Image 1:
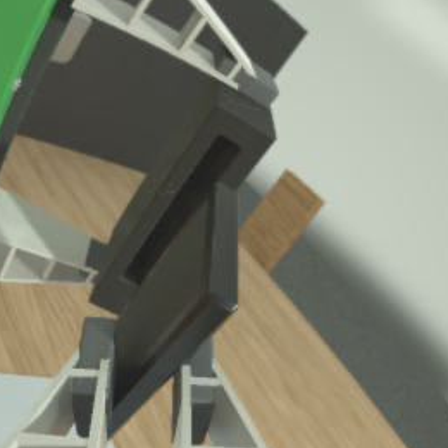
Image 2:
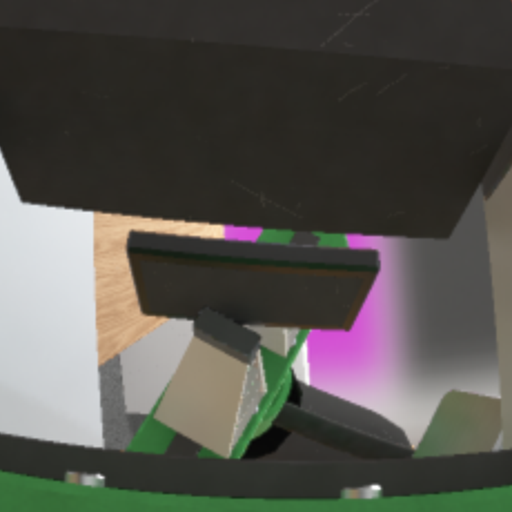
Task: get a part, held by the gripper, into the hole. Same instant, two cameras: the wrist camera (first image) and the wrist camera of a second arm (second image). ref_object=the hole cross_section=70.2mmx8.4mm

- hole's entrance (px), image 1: (174, 219)
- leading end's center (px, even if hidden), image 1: (165, 268)
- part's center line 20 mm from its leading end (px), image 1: (156, 314)
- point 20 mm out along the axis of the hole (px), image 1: (167, 253)
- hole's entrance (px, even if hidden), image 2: (260, 193)
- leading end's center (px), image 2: (254, 250)
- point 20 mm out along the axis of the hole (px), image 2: (255, 236)
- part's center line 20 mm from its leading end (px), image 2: (250, 282)
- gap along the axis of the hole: 27.9 mm
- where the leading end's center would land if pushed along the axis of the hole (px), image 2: (260, 193)
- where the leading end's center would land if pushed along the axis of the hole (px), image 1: (174, 219)
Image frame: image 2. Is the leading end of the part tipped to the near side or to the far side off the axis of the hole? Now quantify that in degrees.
0°
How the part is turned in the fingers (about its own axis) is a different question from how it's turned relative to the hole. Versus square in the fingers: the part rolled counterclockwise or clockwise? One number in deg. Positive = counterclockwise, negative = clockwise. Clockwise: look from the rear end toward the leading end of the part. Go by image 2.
-25
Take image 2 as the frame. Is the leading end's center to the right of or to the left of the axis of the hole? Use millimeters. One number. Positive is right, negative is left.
0.0
